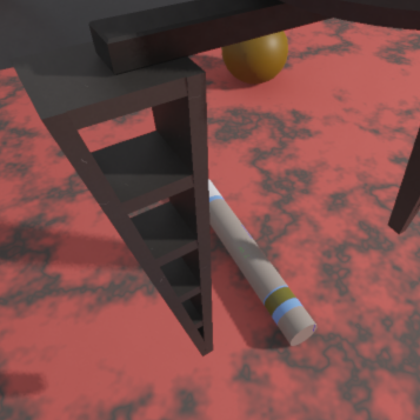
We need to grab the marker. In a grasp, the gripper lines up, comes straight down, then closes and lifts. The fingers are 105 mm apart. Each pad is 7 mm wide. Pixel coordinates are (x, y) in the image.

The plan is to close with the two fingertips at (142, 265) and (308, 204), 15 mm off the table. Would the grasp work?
No.
